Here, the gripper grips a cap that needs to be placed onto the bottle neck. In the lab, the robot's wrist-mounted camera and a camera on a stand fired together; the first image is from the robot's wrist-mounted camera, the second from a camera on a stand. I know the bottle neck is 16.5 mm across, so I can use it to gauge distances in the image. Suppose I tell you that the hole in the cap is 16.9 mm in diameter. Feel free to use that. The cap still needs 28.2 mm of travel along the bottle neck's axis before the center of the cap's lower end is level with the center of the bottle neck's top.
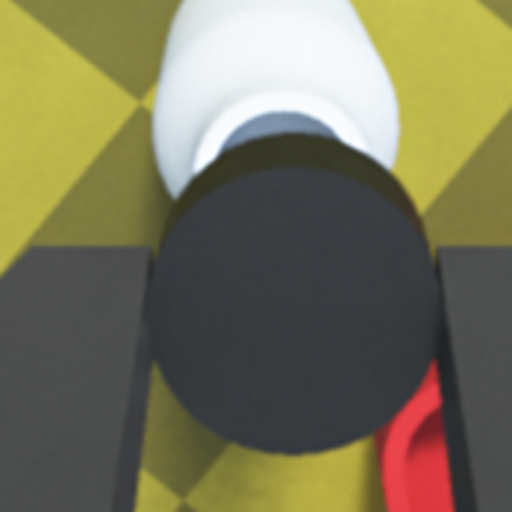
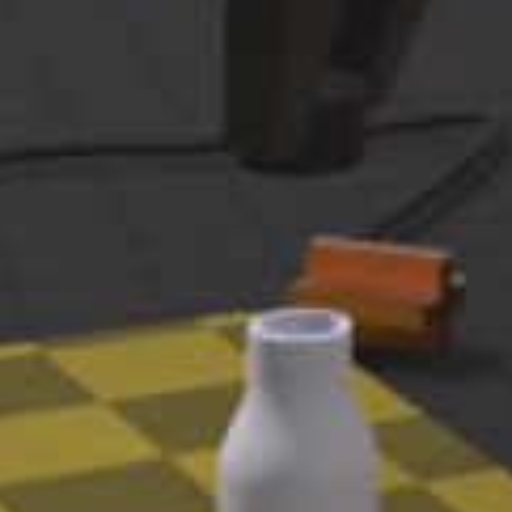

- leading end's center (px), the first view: (294, 263)
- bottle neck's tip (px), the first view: (283, 181)
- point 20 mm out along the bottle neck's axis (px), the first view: (290, 237)
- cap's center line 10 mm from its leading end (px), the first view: (294, 302)
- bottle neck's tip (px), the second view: (300, 323)
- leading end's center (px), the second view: (301, 158)
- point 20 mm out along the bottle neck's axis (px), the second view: (301, 206)
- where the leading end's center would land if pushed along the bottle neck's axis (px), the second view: (299, 323)
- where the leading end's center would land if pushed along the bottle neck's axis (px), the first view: (282, 179)

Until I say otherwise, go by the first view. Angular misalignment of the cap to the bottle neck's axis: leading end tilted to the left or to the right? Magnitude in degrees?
right, 2°
